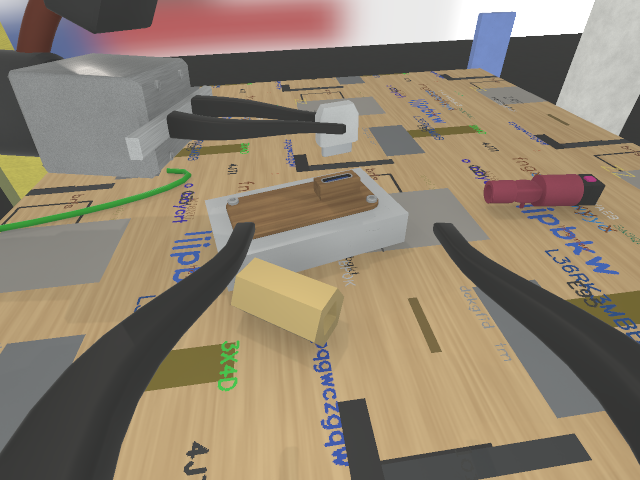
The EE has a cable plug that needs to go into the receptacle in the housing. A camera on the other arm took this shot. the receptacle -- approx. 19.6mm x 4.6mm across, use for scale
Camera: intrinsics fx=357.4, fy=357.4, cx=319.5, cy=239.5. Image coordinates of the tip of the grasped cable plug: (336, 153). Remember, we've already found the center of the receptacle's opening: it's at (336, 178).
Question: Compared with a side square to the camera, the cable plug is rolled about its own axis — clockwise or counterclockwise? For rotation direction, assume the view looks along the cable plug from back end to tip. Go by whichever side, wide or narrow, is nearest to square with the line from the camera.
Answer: Counterclockwise
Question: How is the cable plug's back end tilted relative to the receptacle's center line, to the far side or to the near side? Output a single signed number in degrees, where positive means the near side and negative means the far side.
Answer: 0
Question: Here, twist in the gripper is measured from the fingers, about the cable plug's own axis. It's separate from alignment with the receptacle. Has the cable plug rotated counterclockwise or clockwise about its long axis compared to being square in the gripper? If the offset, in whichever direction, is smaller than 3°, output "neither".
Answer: Counterclockwise
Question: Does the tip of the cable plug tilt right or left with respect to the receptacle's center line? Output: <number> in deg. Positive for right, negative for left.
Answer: 0
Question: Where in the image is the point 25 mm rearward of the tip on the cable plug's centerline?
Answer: (336, 112)
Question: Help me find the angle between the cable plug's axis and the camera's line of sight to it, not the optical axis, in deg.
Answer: 65°
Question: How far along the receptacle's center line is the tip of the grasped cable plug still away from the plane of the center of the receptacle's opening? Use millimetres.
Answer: 17 mm
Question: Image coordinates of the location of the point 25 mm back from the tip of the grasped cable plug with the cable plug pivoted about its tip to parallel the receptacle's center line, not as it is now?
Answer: (336, 112)
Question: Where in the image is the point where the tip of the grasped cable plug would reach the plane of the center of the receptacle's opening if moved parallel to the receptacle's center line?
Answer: (336, 178)
